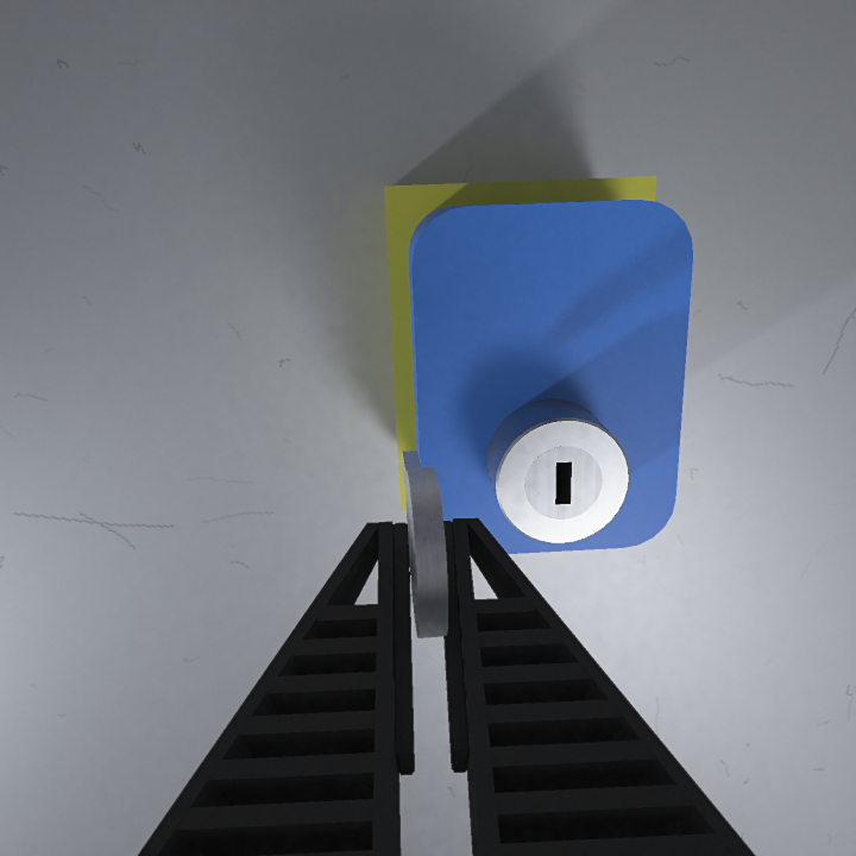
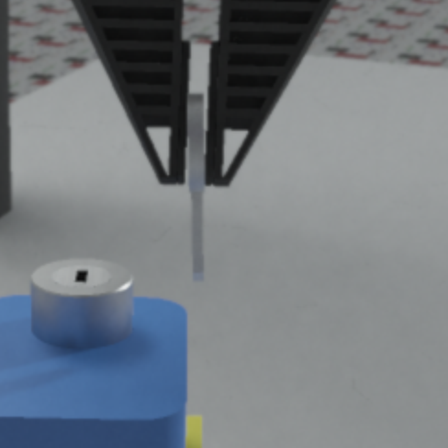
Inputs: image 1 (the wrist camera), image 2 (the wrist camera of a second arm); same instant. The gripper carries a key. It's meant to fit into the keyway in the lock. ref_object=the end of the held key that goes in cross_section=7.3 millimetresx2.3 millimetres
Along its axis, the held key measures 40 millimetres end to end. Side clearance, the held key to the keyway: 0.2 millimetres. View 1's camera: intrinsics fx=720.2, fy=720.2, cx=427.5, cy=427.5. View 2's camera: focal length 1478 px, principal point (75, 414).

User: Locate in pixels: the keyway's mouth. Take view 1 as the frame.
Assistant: (563, 483)

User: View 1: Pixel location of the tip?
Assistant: (409, 466)

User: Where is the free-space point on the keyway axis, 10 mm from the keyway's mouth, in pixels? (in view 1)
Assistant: (577, 507)

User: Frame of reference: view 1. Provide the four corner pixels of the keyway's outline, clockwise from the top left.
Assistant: (556, 462), (571, 461), (570, 503), (555, 504)

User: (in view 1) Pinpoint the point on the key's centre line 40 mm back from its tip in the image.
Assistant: (432, 590)

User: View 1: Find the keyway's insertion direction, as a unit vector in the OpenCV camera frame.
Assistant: [-0.04, -0.30, 0.95]

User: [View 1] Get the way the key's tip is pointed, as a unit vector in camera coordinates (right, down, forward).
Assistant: [-0.09, -0.29, 0.95]

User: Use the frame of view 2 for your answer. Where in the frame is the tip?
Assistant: (198, 279)

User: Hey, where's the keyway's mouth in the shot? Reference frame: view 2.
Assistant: (81, 276)

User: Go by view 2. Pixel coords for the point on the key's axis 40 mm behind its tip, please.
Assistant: (195, 96)

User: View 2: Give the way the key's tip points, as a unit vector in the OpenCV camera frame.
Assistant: [0.05, 0.89, 0.44]

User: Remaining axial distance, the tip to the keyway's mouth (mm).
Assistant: 1.8 mm

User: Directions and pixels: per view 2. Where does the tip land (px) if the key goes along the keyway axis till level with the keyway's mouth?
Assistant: (197, 287)

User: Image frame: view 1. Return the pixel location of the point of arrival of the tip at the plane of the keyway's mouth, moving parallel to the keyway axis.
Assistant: (409, 462)

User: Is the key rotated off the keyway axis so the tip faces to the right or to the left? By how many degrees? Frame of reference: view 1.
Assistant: Left, 2°

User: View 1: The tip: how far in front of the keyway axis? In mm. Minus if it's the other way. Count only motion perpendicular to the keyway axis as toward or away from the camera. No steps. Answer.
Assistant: 12.6
